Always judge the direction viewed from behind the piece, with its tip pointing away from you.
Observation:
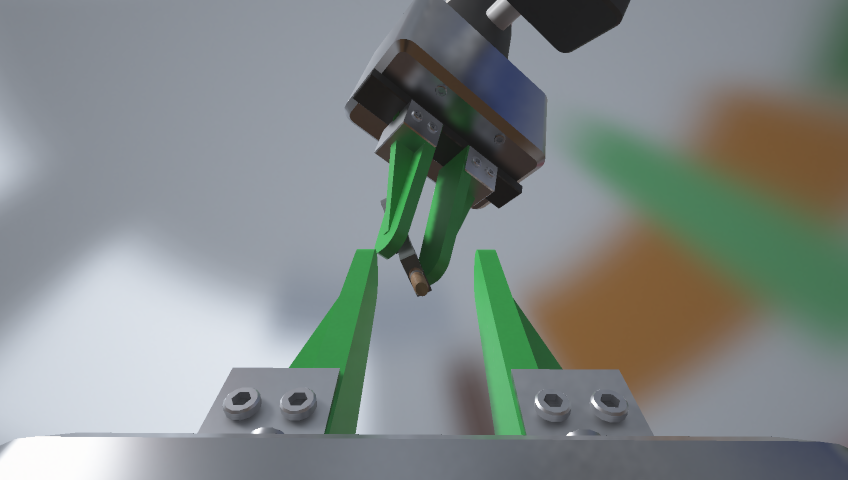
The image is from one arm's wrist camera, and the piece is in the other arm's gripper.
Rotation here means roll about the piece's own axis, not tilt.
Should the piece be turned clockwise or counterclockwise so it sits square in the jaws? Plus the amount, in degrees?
30° clockwise
